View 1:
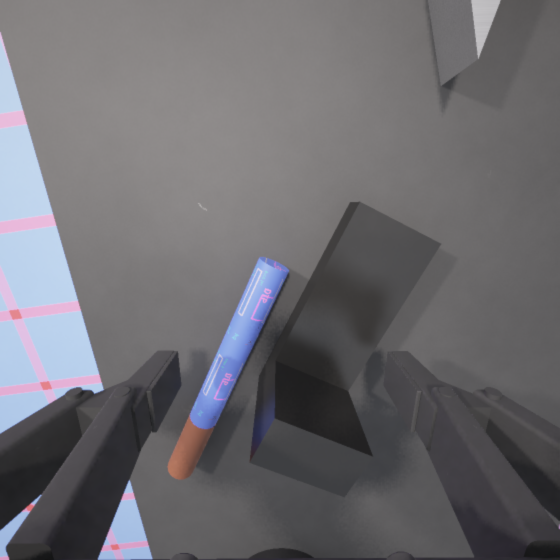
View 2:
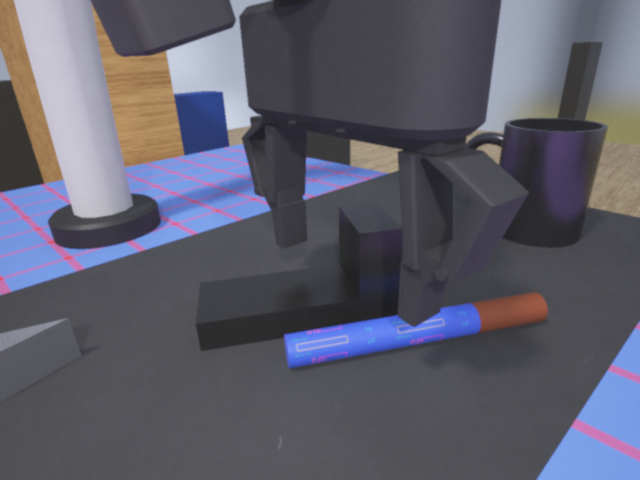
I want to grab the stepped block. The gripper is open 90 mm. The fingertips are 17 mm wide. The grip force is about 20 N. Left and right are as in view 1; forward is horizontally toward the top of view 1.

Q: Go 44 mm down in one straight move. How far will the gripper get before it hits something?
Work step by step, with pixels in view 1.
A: Path of the gripper's tip: [282, 368] to [281, 325]
Height above the table: 35 mm to -9 mm
After 19 mm, a finger hits the stepped block at [375, 332].
Answer: About 19 mm
